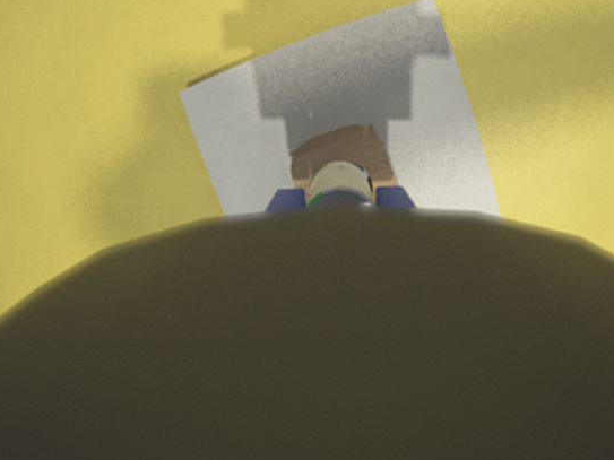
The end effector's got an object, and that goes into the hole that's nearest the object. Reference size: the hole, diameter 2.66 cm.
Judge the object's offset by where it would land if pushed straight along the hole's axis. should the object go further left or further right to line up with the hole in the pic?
further right

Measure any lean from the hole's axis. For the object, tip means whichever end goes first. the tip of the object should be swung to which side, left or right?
right

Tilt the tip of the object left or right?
Right

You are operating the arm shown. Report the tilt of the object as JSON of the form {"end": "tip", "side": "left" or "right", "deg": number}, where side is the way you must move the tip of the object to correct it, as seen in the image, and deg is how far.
{"end": "tip", "side": "right", "deg": 5}
